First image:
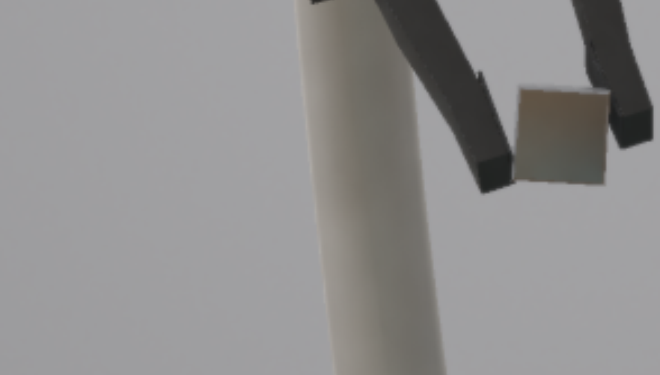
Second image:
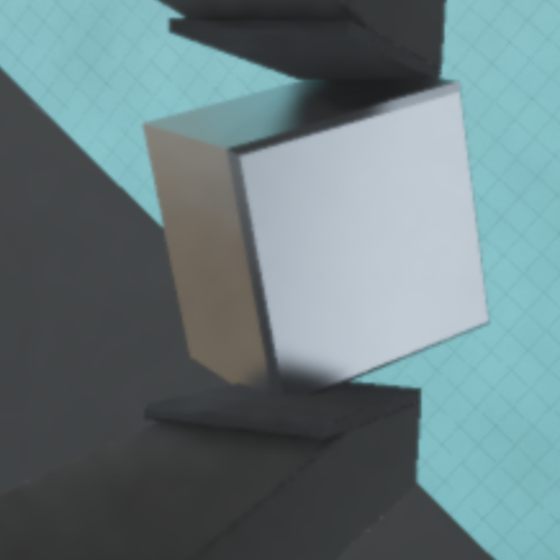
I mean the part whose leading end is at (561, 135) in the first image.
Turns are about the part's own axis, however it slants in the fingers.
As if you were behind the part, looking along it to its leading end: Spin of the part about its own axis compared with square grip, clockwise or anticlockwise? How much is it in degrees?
anticlockwise, 20°
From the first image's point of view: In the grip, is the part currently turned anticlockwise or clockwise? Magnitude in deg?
clockwise, 20°
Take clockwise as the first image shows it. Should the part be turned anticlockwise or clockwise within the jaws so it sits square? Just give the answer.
anticlockwise
